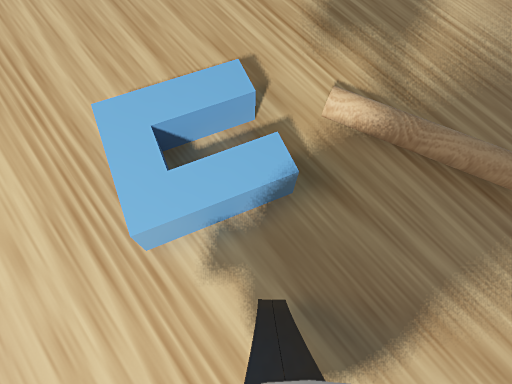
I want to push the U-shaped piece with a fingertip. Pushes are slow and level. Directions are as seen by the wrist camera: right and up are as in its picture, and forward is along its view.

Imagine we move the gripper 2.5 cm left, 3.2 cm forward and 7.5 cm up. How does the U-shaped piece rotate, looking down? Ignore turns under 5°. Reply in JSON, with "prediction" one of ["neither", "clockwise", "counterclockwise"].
{"prediction": "counterclockwise"}

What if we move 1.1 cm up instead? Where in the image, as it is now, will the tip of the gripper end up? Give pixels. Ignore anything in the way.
[271, 279]

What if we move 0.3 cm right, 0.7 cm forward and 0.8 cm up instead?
[277, 283]

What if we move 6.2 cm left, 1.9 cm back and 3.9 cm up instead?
[109, 217]
